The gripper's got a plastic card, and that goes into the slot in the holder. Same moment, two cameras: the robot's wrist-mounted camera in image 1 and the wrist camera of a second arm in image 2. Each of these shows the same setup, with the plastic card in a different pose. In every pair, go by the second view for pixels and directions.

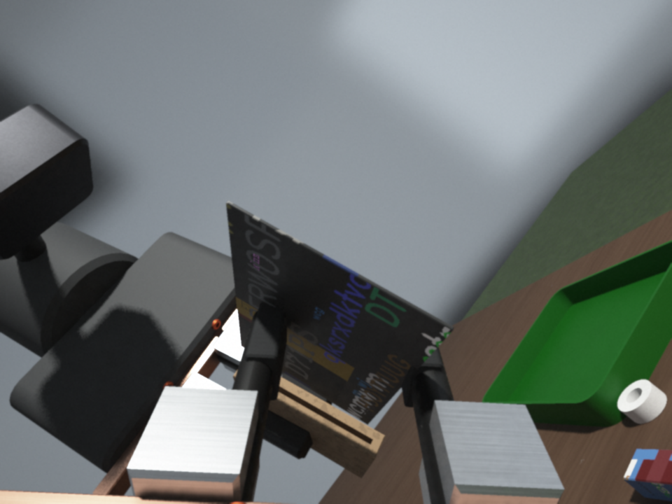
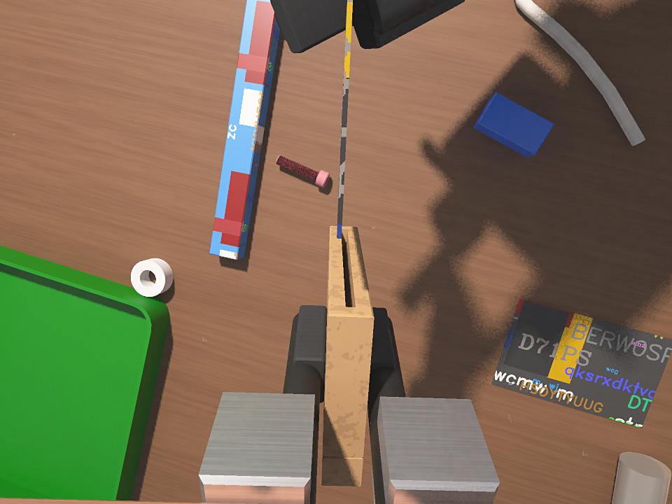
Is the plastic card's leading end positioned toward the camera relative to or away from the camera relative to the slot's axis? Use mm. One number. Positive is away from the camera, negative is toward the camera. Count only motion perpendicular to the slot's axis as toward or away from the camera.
-3
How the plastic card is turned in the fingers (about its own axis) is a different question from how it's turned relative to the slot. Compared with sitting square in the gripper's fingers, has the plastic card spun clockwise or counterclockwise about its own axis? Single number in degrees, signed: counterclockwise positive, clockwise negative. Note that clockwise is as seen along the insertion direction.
-27
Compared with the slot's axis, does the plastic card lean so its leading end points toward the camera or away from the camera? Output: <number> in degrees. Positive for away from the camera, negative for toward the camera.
-5
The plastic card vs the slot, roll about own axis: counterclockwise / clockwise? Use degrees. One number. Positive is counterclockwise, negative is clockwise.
-1
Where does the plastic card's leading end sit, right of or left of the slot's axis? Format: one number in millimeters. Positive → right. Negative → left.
-2
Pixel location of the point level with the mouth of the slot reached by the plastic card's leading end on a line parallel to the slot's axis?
(337, 264)

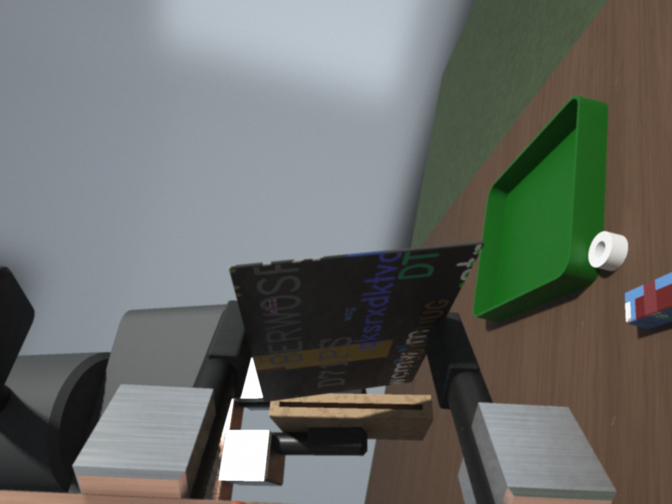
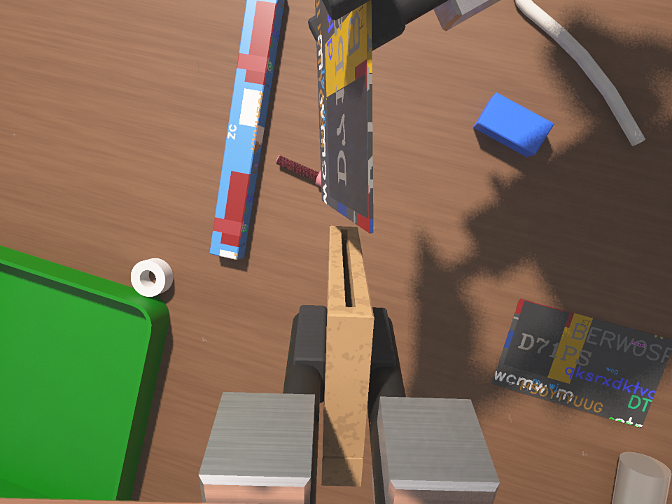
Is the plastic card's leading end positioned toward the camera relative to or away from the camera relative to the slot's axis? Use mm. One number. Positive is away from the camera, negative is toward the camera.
-4
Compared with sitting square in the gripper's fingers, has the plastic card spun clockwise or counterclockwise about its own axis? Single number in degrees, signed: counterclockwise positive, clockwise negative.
11
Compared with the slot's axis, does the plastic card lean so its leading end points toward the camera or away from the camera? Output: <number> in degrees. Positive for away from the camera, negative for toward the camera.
-6
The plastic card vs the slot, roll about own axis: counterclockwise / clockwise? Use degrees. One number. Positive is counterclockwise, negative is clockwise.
11
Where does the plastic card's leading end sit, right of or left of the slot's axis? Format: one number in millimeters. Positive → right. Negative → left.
-2
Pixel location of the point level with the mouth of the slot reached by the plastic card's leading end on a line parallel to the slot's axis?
(339, 264)

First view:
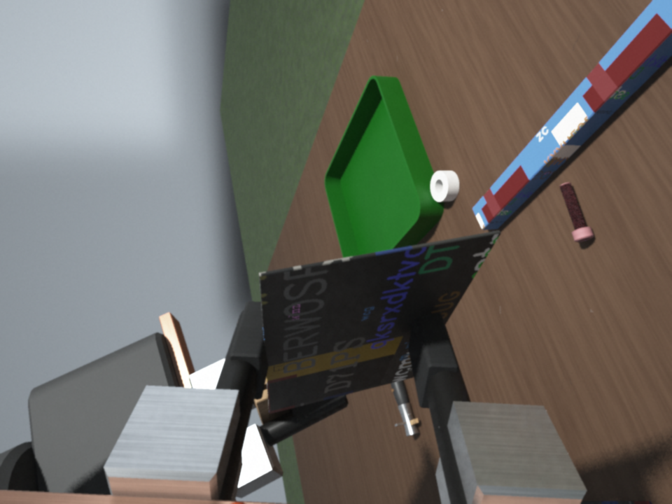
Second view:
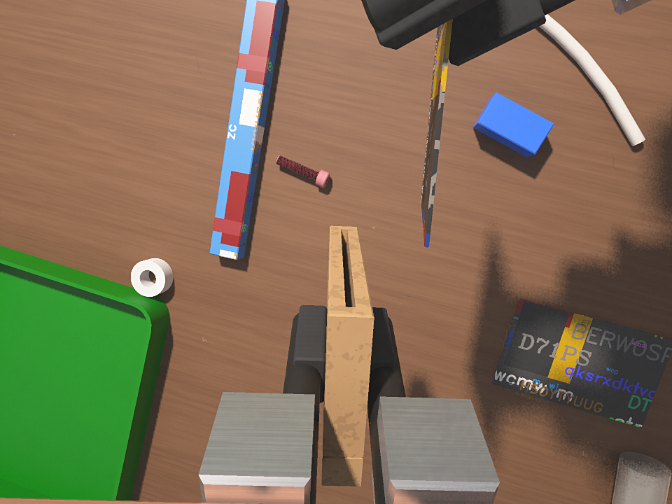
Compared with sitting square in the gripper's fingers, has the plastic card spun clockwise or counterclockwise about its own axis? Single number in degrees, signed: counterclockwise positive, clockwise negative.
18
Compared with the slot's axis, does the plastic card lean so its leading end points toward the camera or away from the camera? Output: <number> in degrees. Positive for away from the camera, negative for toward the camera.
-3
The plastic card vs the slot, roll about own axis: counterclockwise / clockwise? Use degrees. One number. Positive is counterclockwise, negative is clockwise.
-10
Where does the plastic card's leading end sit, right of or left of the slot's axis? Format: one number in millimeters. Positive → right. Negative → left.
19
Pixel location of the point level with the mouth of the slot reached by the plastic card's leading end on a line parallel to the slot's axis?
(418, 265)
